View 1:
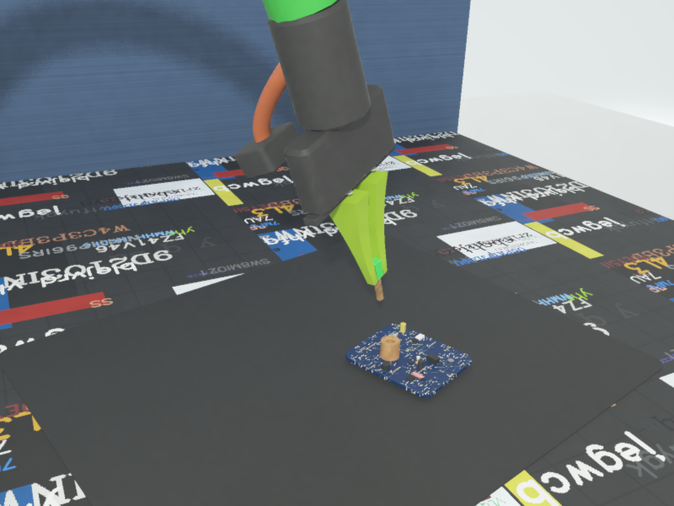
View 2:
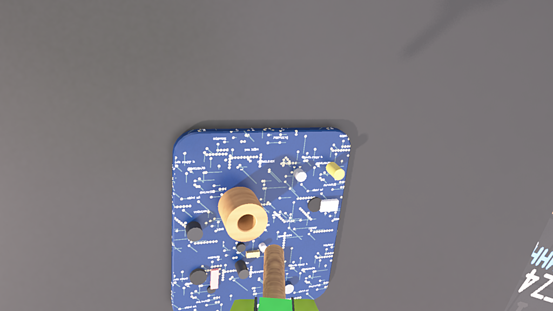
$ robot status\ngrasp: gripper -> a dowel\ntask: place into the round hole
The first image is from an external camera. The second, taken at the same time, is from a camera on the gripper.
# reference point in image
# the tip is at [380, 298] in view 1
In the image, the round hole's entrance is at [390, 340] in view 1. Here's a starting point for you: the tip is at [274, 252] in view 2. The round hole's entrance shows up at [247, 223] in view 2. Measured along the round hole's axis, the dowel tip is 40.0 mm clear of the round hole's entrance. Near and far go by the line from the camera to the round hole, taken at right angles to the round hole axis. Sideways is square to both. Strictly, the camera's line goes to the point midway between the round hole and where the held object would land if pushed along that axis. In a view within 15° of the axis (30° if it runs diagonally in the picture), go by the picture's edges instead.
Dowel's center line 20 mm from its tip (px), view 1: [377, 281]
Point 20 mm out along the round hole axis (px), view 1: [391, 321]
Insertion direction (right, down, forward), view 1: [-0.03, 0.91, 0.42]
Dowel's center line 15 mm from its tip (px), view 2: [274, 283]
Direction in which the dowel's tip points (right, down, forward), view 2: [-0.01, -0.39, 0.92]
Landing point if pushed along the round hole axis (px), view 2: [242, 196]
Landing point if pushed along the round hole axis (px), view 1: [377, 336]
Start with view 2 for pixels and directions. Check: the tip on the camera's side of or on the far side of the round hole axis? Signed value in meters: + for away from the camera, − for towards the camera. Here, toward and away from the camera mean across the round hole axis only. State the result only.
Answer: -0.012
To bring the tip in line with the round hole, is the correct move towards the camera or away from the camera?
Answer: Away
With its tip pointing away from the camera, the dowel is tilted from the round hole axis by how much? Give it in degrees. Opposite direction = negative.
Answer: 7.0
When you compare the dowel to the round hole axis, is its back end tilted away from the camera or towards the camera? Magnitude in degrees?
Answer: 7.0 degrees towards
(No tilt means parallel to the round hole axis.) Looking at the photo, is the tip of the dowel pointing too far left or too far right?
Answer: It's pointing too far right.
